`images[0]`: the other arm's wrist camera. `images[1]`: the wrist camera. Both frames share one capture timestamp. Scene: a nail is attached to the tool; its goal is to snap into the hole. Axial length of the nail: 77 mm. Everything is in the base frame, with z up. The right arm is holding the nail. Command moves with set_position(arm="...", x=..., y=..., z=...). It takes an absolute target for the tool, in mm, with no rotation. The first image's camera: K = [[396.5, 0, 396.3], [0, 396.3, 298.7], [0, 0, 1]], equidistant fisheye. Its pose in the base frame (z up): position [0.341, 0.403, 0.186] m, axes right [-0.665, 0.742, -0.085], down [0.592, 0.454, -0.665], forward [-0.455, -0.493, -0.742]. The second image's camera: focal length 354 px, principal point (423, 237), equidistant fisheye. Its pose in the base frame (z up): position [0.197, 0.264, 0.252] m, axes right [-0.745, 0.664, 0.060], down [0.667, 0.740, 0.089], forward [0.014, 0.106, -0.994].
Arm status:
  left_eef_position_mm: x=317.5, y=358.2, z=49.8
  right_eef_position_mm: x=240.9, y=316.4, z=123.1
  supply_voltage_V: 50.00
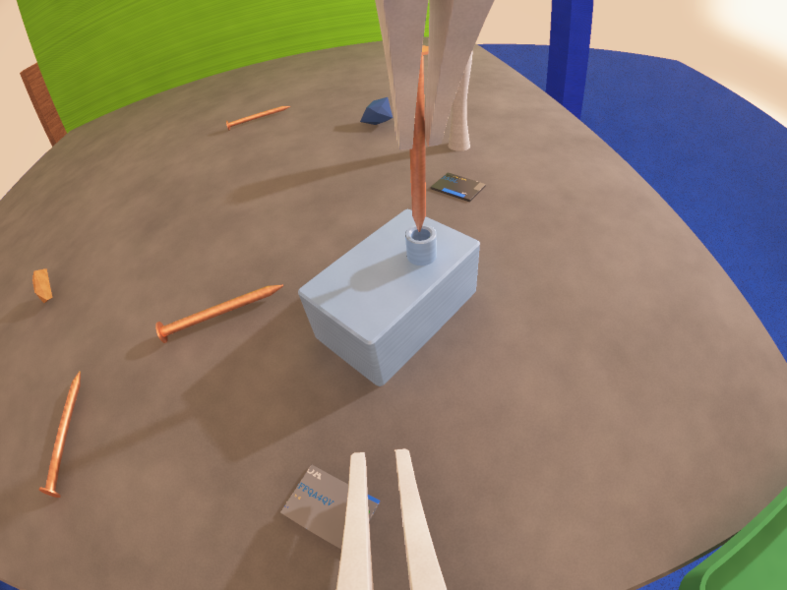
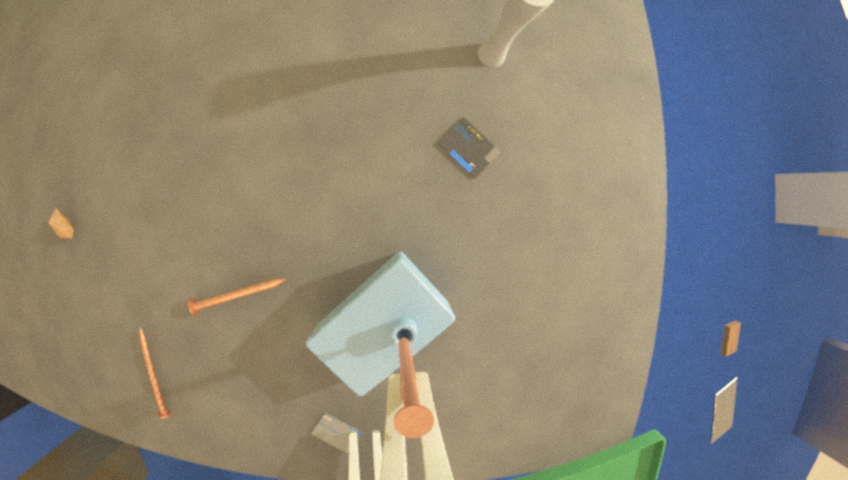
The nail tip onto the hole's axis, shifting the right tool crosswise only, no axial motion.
set_position(arm="right", x=240.4, y=316.7, z=123.1)
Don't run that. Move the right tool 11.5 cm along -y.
set_position(arm="right", x=240.9, y=201.4, z=123.1)
